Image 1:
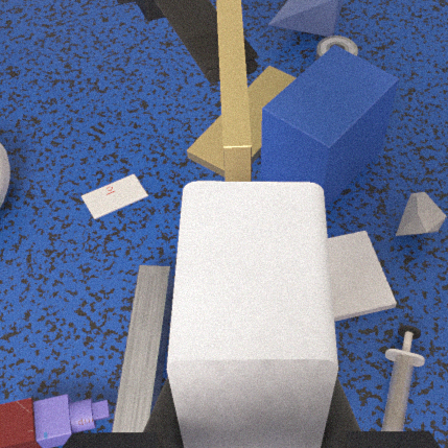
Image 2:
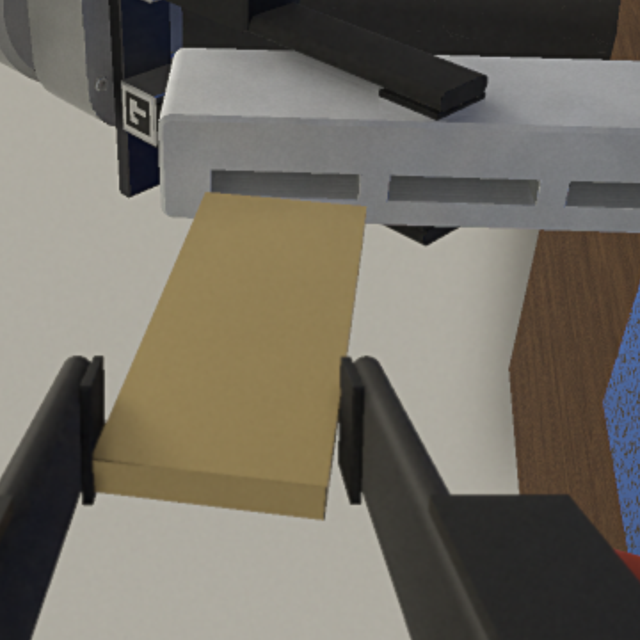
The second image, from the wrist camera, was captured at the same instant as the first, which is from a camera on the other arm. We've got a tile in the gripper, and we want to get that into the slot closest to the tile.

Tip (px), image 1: (238, 192)
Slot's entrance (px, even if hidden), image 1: (267, 269)
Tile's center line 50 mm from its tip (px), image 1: (230, 57)
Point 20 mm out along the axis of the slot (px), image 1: (266, 208)
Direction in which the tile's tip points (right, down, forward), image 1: [0.08, 0.87, -0.48]
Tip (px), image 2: (284, 212)
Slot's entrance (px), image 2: (285, 185)
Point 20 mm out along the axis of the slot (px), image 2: (284, 227)
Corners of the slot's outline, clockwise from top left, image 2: (211, 170), (360, 174), (358, 200), (211, 195)
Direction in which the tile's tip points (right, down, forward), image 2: [0.15, -0.51, 0.85]
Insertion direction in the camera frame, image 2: [0.04, -0.57, 0.82]
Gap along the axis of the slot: 25.3 mm
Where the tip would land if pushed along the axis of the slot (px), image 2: (285, 158)
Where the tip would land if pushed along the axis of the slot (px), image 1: (236, 269)
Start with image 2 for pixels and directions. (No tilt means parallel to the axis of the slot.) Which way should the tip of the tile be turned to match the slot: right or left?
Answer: Left
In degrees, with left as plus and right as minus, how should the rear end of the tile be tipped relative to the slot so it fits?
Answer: -7°
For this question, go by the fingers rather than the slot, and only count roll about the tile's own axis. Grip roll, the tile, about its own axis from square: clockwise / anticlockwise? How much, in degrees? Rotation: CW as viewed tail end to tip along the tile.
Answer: 0°
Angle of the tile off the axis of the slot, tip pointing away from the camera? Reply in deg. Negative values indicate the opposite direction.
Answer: 4
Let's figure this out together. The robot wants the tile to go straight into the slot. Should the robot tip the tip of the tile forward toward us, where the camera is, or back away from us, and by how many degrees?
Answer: Forward toward us, 4 degrees.
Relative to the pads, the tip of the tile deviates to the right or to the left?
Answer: Right
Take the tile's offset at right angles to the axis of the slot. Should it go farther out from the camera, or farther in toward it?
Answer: Farther out from the camera, 7.3 mm.
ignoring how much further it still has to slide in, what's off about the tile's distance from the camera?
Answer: it's too close
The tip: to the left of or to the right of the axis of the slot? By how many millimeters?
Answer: 0.0 mm
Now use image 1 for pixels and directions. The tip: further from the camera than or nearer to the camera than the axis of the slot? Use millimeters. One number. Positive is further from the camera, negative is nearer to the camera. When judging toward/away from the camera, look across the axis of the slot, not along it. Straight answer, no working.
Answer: -0.1
